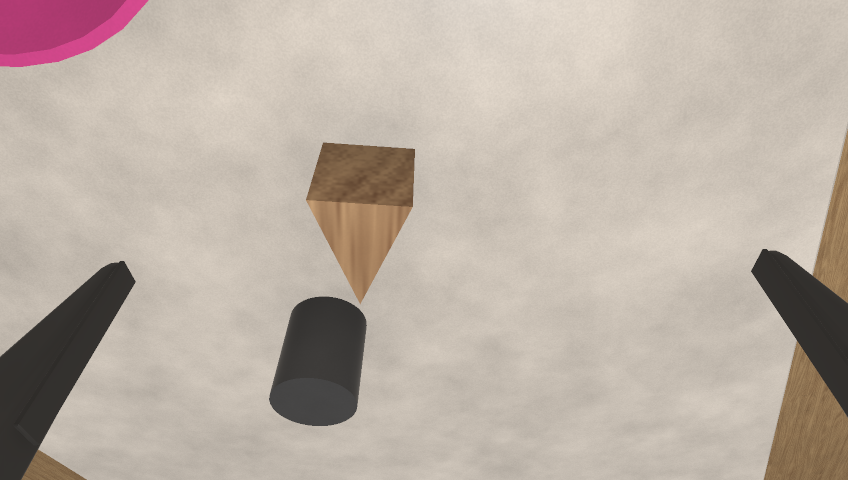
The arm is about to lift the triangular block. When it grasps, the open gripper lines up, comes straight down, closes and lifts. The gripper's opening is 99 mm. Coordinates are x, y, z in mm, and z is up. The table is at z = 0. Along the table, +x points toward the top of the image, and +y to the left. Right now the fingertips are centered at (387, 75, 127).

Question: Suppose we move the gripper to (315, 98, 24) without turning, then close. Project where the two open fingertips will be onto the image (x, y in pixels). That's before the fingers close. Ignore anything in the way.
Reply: (252, 220) and (501, 215)

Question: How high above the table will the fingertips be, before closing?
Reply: 24 mm

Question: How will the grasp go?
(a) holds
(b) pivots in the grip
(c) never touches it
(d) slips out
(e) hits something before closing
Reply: a
